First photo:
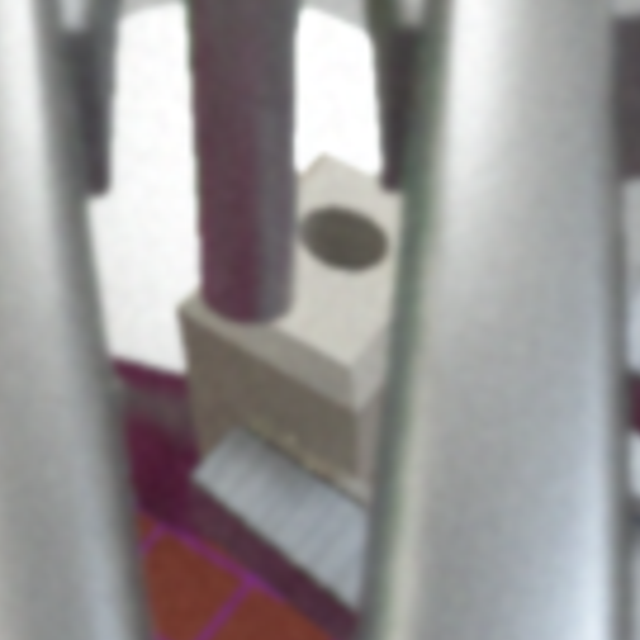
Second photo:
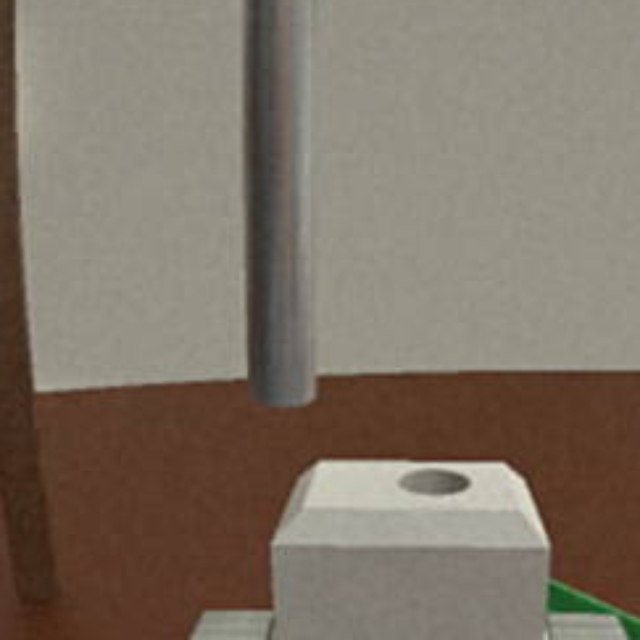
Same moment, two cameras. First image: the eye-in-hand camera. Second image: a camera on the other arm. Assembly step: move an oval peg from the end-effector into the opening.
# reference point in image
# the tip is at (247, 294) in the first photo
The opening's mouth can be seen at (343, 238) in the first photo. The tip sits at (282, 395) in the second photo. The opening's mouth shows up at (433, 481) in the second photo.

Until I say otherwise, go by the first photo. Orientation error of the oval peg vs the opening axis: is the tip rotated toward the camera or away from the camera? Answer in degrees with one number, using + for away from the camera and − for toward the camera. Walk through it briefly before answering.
If it were straight, the oval peg would be seen about 33° from end-on
It's seen about 31° from end-on
Its rear end leans 33 - 31 = 2° toward the camera, so its tip points away from the camera
Final answer: 2
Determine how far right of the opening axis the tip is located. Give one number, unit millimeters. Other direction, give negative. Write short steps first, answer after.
Tip at (247, 294), opening at (343, 238)
Gap along the axis ≈ 7.7 mm
Pushed straight in, it lands at (252, 342)
Its miss has a component of 97.5 px left
Scale that way ≈ 11.65 px/mm
Offset = 97.5 / 11.65 = 8.4 mm
Final answer: -8.4
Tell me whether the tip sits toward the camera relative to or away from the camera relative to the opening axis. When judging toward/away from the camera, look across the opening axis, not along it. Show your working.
The first photo: tip at (247, 294), opening at (343, 238)
The second photo: tip at (282, 395), opening at (433, 481)
Let g be the gap along the axis, d the offset away from the first photo's camera, and s the offset to the right in the first photo
s ≈ -8.4 mm
In the first photo it looks -4.5 mm out along the axis: 0.57 g + 0.82 d + 0.04 s = -4.5
In the second photo it looks 7.3 mm out along the axis: 0.96 g + 0.18 d - 0.21 s = 7.3
Solving: g = 7.7 mm, d = -10.4 mm
Final answer: Toward
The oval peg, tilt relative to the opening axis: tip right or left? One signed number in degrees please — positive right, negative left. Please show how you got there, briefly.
Tip at (247, 294)
30 mm back along its center line: (243, 69)
If it were straight, that would be at (221, 59)
The difference has a component of 21.2 px right
At about 14.74 px/mm, that's 21.2 / 14.74 = 1.4 mm
Its rear end leans asin(1.4 / 30) = 3° that way, so its tip points left
Final answer: -3
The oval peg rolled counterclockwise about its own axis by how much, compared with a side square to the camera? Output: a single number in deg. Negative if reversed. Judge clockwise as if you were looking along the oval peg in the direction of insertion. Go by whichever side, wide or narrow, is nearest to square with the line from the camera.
-17
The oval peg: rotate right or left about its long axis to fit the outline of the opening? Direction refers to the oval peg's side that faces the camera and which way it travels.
Left
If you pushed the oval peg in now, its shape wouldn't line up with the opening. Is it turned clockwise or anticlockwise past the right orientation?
It's turned anticlockwise past it.
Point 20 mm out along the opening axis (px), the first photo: (338, 97)
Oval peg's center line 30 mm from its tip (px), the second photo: (278, 48)
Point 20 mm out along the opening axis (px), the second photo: (437, 254)
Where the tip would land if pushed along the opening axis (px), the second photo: (284, 480)
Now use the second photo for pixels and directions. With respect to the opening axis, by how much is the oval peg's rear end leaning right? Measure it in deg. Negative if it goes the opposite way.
0
